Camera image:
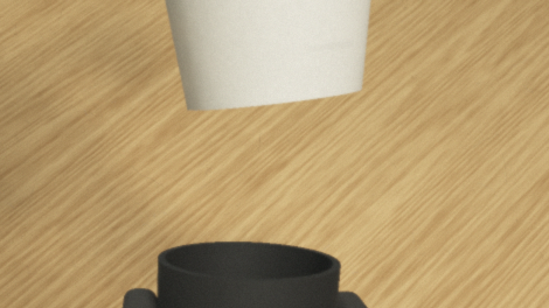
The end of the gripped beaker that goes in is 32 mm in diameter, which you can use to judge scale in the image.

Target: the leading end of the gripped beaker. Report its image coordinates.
(271, 99)
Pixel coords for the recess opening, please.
(247, 258)
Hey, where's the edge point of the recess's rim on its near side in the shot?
(245, 278)
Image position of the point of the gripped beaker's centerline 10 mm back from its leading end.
(268, 42)
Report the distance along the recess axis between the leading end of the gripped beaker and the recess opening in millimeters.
31.3 mm
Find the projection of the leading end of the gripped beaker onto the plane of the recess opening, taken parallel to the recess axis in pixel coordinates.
(262, 262)
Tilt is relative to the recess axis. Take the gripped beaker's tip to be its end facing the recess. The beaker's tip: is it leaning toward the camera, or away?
away
